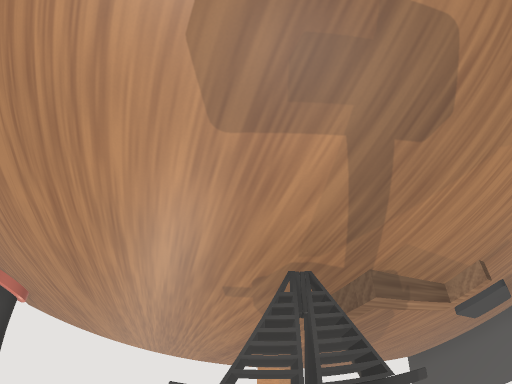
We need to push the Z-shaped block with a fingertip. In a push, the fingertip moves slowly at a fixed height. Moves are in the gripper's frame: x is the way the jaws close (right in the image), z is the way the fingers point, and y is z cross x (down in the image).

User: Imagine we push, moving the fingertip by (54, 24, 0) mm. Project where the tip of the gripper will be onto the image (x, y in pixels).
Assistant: (376, 287)

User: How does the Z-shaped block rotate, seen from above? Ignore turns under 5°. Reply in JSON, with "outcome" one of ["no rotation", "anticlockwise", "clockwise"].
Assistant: {"outcome": "no rotation"}
